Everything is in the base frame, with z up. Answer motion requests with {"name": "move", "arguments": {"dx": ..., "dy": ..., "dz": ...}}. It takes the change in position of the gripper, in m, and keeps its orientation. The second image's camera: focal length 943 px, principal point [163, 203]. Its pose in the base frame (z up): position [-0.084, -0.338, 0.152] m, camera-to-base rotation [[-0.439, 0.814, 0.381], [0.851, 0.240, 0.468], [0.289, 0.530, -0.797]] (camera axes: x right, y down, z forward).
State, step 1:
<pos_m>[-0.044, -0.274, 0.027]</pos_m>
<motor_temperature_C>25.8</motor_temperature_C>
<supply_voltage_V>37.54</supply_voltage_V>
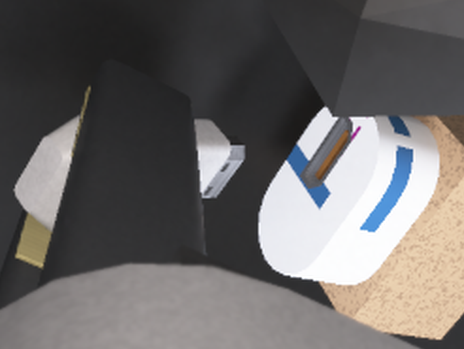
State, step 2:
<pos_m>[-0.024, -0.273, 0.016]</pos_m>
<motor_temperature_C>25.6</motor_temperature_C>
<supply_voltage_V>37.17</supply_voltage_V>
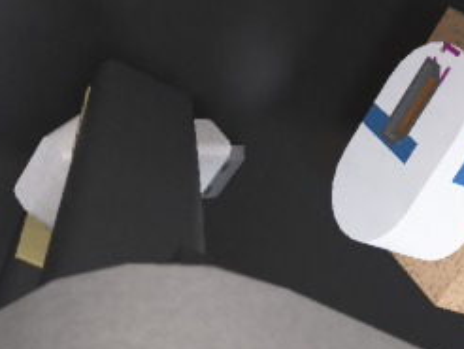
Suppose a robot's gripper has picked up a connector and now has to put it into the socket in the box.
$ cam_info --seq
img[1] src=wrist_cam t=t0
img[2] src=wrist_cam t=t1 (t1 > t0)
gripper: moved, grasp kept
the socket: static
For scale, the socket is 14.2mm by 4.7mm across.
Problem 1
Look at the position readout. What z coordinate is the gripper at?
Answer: 0.016
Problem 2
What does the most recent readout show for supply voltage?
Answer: 37.17 V
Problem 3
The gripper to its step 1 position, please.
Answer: {"name": "move", "arguments": {"dx": -0.020, "dy": -0.001, "dz": 0.011}}
